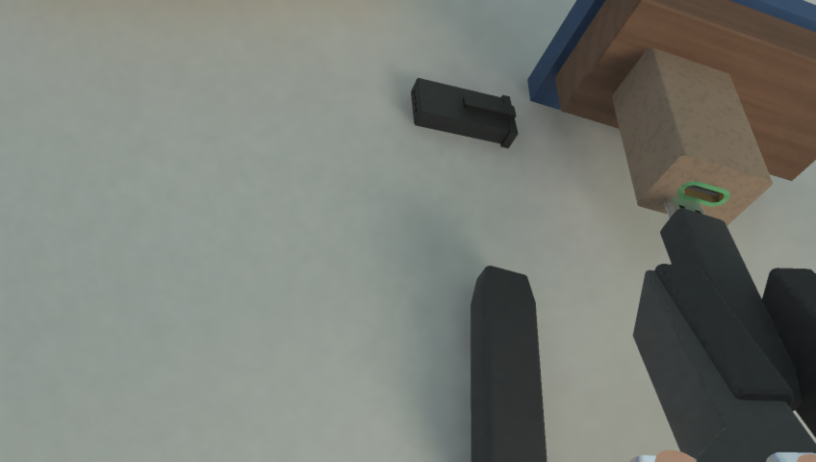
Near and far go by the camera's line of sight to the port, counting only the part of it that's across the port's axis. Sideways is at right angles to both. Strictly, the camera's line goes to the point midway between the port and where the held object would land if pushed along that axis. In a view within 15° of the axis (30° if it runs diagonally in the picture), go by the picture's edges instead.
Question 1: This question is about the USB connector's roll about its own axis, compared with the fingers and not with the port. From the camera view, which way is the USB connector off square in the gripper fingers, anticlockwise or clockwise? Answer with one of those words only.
clockwise
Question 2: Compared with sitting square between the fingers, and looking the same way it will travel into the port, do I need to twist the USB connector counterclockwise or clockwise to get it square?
counterclockwise
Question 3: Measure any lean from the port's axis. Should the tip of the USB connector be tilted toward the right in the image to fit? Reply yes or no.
yes
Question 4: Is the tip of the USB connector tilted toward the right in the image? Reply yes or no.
no
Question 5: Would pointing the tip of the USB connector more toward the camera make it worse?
No
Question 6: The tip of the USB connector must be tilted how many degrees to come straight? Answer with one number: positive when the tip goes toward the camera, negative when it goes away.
+9°
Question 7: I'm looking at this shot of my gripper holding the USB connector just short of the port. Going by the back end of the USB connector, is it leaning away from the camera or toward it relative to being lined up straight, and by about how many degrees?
Toward the camera, 9°
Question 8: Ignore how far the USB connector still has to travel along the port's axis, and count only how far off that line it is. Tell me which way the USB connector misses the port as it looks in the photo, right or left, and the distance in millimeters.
Left, 4.4 millimeters
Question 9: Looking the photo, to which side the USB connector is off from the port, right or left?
Left
